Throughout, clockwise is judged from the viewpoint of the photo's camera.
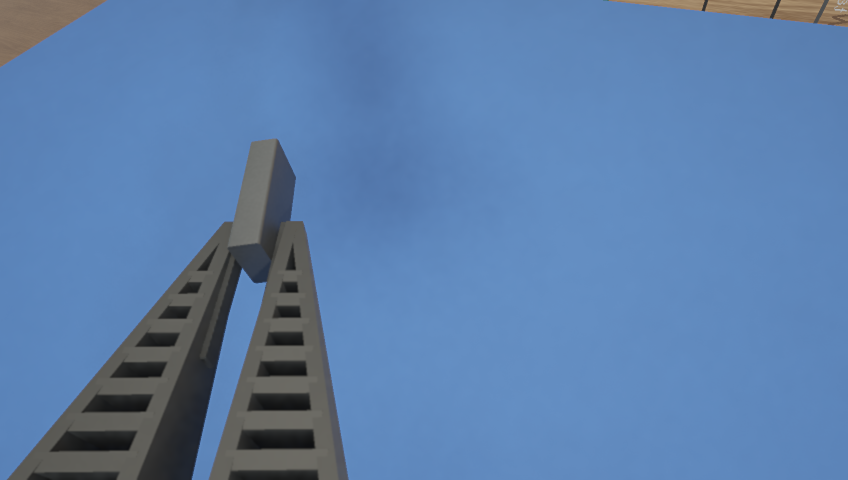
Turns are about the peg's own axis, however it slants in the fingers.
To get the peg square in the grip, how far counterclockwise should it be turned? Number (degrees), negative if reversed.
-7

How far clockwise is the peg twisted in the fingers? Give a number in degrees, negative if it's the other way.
-7
